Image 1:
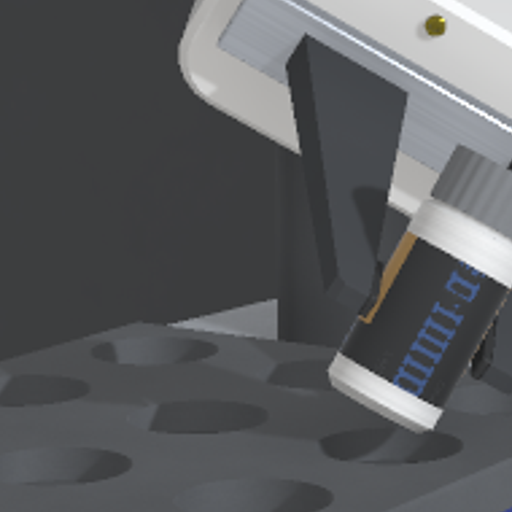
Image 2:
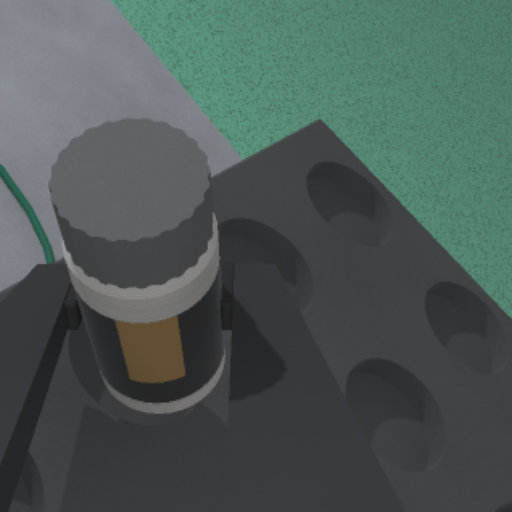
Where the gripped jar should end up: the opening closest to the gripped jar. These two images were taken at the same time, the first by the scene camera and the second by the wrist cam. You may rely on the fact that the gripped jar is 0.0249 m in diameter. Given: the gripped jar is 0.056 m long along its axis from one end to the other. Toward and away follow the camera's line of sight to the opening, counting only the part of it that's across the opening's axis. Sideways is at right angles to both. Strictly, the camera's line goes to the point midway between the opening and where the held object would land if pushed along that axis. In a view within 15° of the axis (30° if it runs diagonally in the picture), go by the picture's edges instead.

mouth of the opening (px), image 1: [389, 445]
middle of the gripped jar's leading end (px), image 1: [375, 408]
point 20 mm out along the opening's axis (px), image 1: [388, 351]
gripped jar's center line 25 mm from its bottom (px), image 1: [433, 303]
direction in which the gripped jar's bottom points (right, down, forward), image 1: [-0.49, 0.87, 0.03]
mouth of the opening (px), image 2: [139, 358]
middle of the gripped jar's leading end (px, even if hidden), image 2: [163, 361]
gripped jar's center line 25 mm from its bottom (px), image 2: [150, 293]
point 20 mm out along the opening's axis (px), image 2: [182, 306]
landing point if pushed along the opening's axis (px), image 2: [148, 378]
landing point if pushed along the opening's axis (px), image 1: [375, 441]
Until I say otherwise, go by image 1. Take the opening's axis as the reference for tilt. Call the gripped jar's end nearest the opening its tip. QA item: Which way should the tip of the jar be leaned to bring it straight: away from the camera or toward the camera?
The tip should be leaned 10° away from the camera.
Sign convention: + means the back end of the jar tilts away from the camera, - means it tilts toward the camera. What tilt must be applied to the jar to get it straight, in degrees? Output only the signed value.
-10
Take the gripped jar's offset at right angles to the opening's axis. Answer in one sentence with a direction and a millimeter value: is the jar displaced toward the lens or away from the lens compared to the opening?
It is displaced 4 mm away from the lens.
